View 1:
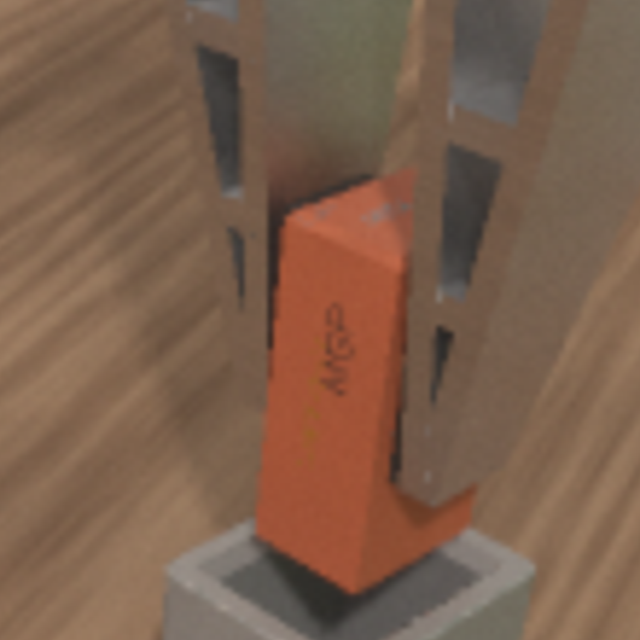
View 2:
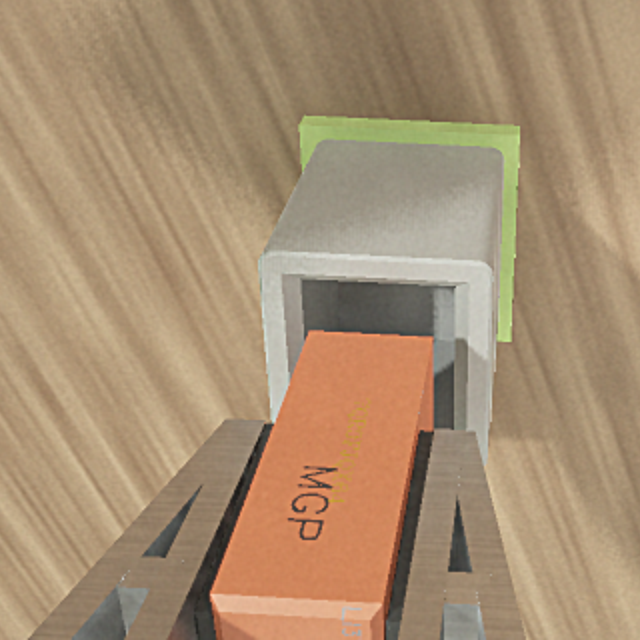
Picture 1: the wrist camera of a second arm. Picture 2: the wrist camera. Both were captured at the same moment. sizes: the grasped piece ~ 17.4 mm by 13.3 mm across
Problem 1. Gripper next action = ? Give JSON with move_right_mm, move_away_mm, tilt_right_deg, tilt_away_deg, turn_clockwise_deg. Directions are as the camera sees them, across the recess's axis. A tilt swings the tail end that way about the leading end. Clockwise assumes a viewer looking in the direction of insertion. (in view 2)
{"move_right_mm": -0.3, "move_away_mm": -1.0, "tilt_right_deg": 0, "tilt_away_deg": -1, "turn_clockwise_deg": 0}
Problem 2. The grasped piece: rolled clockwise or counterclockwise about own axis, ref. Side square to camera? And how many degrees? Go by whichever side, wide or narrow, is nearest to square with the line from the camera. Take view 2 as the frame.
13 deg counterclockwise
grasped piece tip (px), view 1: [361, 537]
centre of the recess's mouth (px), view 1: [352, 565]
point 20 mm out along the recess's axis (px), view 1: [373, 392]
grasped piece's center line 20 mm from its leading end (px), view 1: [385, 362]
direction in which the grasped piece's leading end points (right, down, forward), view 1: [-0.05, 0.81, 0.59]
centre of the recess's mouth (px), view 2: [377, 369]
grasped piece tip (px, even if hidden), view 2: [374, 392]
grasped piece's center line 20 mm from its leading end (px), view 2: [339, 532]
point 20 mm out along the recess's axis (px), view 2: [345, 500]
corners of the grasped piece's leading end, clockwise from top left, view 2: [319, 332], [425, 338], [426, 449], [326, 443]
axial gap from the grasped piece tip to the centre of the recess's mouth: 2.8 mm
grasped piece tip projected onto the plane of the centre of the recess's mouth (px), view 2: [378, 376]
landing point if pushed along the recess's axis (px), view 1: [358, 561]
